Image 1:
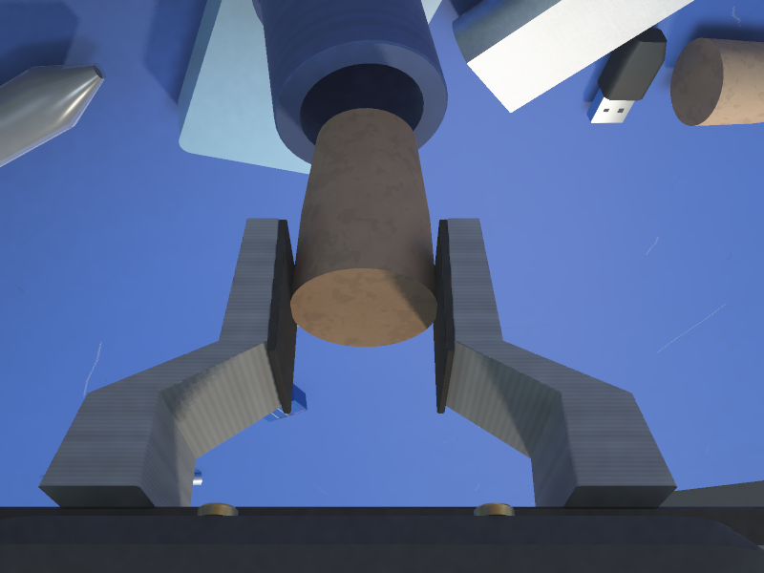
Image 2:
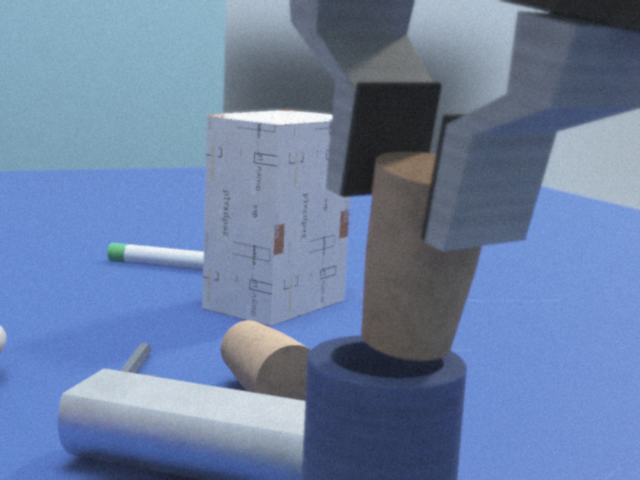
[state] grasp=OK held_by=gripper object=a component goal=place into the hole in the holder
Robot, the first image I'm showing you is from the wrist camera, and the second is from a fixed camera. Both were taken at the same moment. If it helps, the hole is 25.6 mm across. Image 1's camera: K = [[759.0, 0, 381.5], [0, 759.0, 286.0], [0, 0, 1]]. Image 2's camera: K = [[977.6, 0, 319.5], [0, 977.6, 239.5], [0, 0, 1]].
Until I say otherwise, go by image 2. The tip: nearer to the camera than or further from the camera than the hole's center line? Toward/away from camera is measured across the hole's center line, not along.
Further
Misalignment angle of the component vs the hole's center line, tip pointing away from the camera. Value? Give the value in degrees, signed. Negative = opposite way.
7
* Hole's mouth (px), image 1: (362, 113)
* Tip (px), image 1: (366, 145)
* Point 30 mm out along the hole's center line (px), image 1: (386, 228)
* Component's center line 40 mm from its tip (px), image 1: (364, 308)
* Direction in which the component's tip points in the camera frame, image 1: [0.00, -0.83, 0.56]
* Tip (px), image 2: (406, 339)
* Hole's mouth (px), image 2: (386, 358)
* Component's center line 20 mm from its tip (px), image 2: (421, 257)
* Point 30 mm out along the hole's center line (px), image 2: (395, 227)
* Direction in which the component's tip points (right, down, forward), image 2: [-0.14, 0.93, 0.33]
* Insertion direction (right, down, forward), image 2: [-0.05, 0.98, 0.21]
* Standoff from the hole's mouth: 3.7 mm
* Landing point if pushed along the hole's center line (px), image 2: (405, 354)
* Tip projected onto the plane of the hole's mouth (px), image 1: (364, 132)
